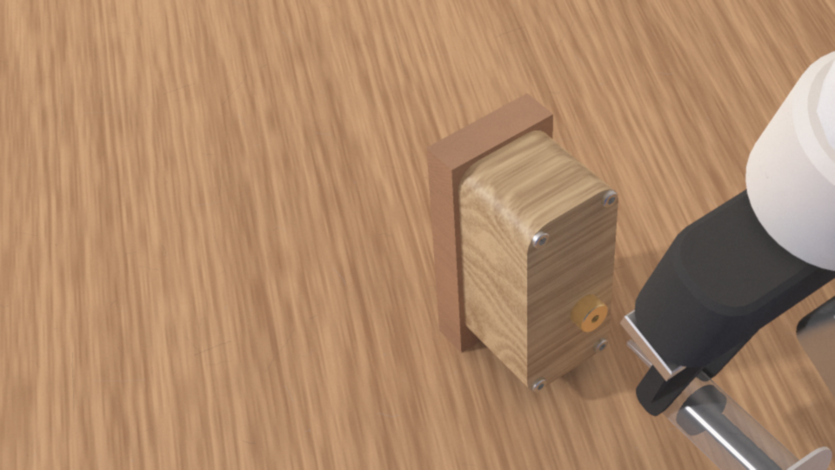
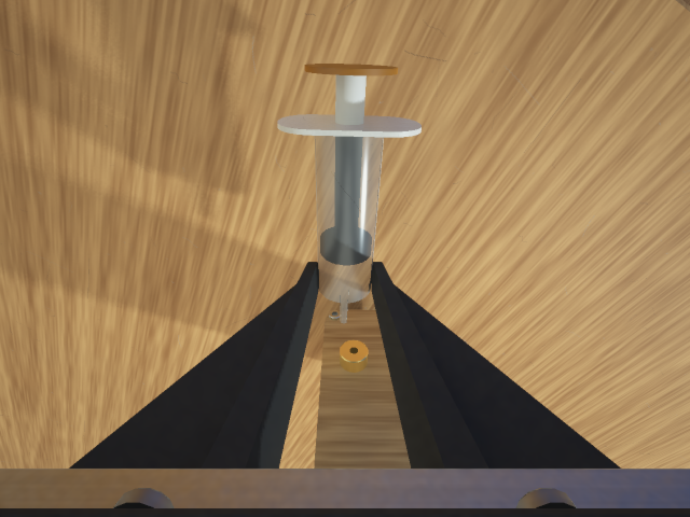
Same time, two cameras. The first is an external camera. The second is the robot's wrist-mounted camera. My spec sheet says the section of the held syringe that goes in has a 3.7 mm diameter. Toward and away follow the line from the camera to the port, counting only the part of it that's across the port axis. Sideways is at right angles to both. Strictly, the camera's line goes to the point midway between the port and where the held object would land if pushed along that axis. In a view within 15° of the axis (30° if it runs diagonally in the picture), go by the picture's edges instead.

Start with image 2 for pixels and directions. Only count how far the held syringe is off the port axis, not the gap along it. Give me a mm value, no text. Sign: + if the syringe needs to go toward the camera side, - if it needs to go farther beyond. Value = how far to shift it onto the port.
4.1

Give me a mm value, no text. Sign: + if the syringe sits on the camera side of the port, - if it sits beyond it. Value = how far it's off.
-4.1

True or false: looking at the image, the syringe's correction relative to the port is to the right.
True

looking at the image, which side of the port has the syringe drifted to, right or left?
left

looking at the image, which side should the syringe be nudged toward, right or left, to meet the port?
right
